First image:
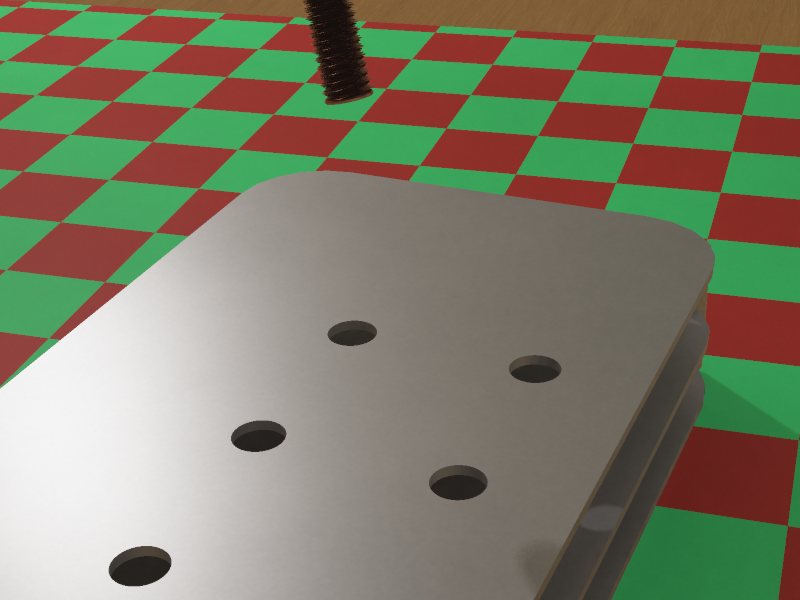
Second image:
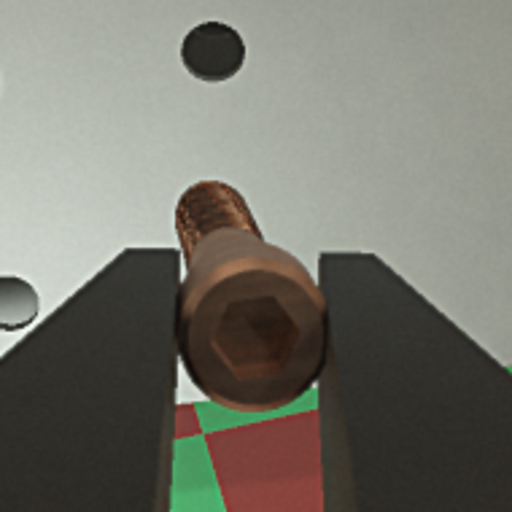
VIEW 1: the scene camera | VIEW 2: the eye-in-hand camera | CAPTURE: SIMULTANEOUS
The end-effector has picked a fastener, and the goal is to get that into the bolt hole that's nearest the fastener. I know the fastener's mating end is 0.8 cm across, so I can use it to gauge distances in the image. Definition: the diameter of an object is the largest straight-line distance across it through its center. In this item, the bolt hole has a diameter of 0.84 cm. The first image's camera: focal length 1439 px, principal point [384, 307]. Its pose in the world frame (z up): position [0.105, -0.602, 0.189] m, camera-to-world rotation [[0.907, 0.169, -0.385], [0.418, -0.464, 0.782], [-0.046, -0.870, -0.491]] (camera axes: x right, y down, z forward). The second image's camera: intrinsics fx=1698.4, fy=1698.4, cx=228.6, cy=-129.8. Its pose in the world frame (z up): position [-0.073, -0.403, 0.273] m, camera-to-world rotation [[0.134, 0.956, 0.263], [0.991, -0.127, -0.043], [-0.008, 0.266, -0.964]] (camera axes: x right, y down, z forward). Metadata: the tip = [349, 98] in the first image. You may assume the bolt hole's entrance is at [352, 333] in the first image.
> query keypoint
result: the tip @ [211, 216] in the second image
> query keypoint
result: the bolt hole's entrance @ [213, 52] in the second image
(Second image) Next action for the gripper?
Tilt the fastener's tail end 5° to the left and 15° further from the camera, pivoting on its tip. Move the fastener 0.6 mm to the left and 2.0 mm nearer to the camera. Then guide it straight in.
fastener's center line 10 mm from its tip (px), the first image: [334, 34]
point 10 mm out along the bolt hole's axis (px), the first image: [348, 280]
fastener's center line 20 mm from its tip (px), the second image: [227, 260]
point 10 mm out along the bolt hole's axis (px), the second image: [211, 81]
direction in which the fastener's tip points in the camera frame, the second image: [-0.09, 0.00, 1.00]
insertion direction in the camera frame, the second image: [0.01, -0.27, 0.96]
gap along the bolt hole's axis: 42.1 mm
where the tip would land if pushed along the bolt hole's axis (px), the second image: [216, 66]
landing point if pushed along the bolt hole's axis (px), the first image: [364, 334]

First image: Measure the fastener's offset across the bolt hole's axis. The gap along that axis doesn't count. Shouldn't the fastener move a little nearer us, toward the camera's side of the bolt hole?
No

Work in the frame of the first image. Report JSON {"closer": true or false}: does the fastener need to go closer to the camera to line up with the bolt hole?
{"closer": false}

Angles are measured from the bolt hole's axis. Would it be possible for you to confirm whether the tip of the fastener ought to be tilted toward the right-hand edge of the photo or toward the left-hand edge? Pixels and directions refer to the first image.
It ought to be tilted toward the left-hand edge.

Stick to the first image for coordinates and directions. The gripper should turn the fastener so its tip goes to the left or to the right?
So the tip goes to the left.
